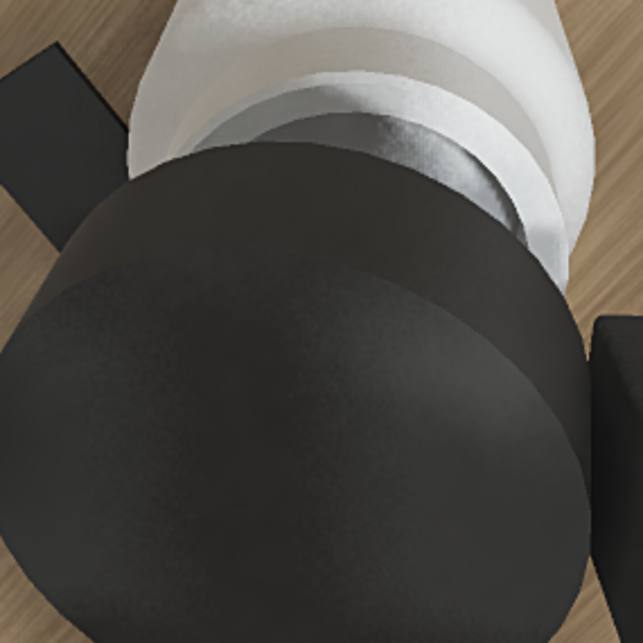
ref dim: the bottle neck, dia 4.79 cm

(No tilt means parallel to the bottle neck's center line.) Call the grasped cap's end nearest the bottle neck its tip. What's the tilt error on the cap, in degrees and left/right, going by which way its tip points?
7° right
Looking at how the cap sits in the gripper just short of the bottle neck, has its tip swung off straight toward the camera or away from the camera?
Its tip has swung 6° toward the camera.
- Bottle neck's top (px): [353, 272]
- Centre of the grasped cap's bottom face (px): [310, 378]
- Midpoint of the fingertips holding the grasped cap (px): [293, 400]
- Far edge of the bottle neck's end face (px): [339, 443]
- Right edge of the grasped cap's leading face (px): [588, 425]
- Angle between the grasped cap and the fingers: 16 deg
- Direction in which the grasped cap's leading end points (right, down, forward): [0.16, -0.41, 0.90]
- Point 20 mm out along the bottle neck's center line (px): [347, 382]
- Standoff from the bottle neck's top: 20.4 mm
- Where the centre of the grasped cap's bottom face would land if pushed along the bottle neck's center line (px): [321, 266]
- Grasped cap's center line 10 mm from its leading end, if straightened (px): [303, 446]
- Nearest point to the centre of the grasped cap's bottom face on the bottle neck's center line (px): [347, 385]
